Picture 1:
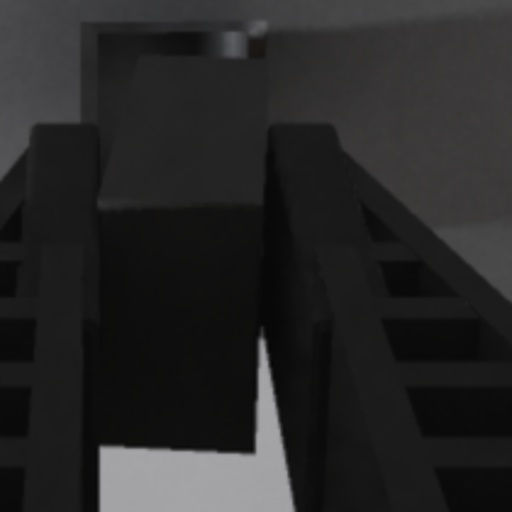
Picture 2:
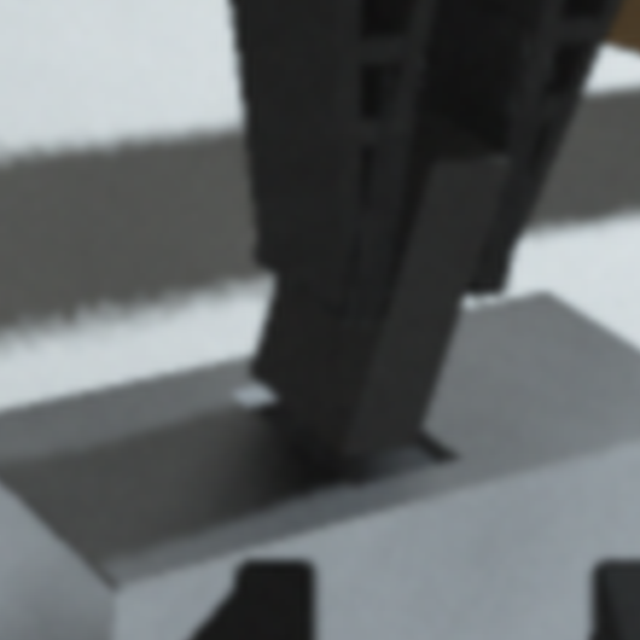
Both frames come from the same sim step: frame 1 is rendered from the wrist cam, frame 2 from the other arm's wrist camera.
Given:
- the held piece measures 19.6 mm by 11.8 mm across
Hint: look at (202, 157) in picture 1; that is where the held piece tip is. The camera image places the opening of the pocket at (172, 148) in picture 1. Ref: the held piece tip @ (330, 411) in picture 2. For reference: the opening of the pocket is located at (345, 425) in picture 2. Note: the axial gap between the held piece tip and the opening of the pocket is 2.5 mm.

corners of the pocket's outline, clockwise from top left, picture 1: (97, 38), (249, 37), (244, 253), (98, 254)
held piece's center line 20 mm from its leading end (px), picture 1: (190, 237)
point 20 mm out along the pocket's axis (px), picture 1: (185, 238)
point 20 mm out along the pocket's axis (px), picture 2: (369, 278)
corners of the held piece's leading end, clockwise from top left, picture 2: (247, 375), (320, 368), (416, 448), (341, 458)
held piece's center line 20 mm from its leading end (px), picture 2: (376, 265)
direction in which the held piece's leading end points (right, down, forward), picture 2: [-0.27, 0.85, 0.45]
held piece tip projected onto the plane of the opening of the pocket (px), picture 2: (328, 429)
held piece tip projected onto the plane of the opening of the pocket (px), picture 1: (200, 147)

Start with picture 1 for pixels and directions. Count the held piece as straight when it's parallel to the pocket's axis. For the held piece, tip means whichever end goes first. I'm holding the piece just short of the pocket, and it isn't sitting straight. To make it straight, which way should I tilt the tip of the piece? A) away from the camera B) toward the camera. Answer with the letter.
B

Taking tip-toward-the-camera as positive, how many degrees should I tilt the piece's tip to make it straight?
4 degrees

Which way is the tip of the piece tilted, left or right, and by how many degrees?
Right, 6 degrees

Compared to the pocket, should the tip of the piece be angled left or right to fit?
Left.

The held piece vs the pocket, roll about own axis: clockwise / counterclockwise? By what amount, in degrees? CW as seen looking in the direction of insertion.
0°
